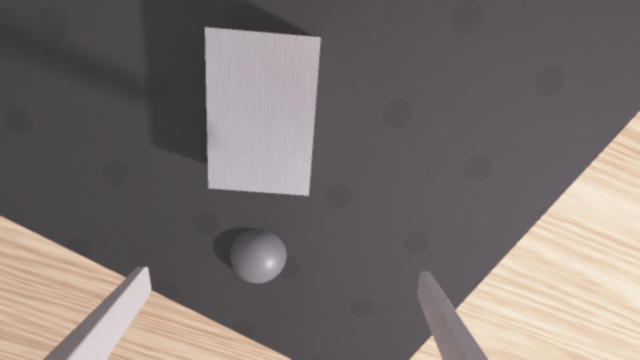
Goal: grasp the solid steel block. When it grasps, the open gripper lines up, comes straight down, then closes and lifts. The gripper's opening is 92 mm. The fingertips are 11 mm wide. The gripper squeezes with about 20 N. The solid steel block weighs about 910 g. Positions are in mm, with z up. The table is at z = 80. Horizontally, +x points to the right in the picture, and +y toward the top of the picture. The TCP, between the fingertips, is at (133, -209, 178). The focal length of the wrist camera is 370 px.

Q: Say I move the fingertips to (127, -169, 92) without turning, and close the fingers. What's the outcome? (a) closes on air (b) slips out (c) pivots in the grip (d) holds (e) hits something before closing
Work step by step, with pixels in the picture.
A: Open fingertips: (195, 118) and (371, 121)
Their height above the table: 12 mm
Way in: clear.
The fingers overlap it by 18 mm from their tips.
Width at the pads: 50 mm
Once gripped, the pads press on it head-on.
Weight: about 910 g
Center of mass: (265, 112), 4 mm horizontally from the middle of where it's gripped
The pads can hold that.
Answer: d

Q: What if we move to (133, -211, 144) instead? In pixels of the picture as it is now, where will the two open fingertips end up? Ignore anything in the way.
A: (183, 238) and (398, 241)

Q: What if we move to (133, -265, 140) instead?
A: (200, 332) and (389, 335)

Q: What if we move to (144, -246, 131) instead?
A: (222, 287) and (408, 290)
